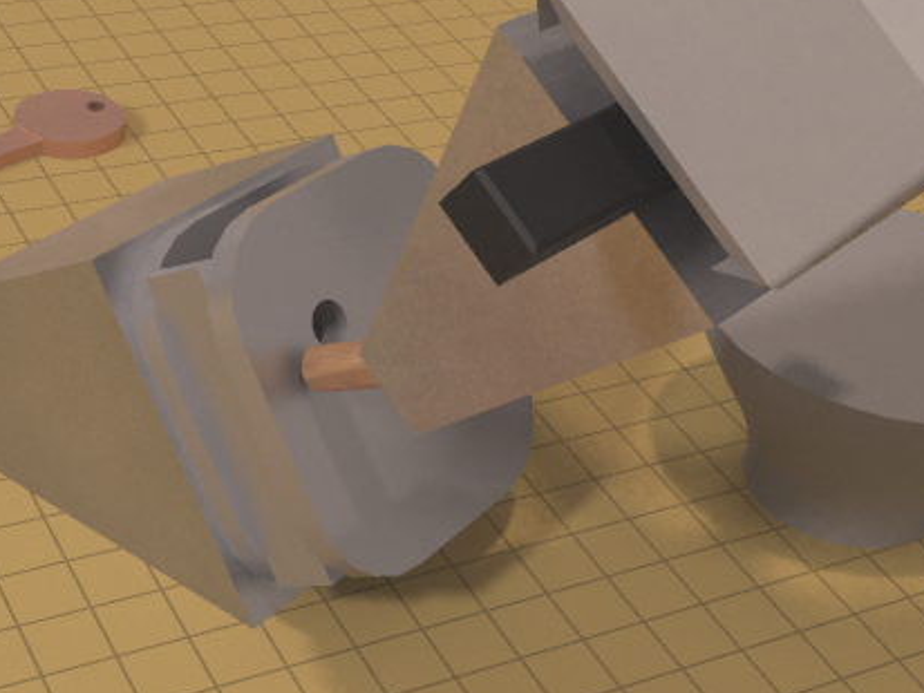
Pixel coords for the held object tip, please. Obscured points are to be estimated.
[321, 368]
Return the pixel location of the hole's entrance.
[329, 323]
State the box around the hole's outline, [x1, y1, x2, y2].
[311, 299, 347, 348]
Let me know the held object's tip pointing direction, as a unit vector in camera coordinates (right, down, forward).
[-0.65, 0.04, 0.76]
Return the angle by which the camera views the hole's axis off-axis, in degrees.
44 degrees
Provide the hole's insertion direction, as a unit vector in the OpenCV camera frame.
[-0.74, 0.10, 0.66]
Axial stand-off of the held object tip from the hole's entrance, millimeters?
2 mm
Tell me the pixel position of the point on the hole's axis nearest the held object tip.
[341, 321]
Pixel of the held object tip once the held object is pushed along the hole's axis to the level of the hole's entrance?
[309, 370]
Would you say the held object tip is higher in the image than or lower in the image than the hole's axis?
lower
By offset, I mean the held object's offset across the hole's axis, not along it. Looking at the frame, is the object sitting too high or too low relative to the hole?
Too low
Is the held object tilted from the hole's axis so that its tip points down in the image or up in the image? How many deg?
up, 2 degrees
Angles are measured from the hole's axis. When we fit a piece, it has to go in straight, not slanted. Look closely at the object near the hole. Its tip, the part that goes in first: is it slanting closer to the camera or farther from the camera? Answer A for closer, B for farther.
B
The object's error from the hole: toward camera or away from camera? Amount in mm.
Toward camera, 5 mm.
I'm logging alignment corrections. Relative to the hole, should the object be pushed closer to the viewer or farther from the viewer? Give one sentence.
It should be pushed farther from the viewer.
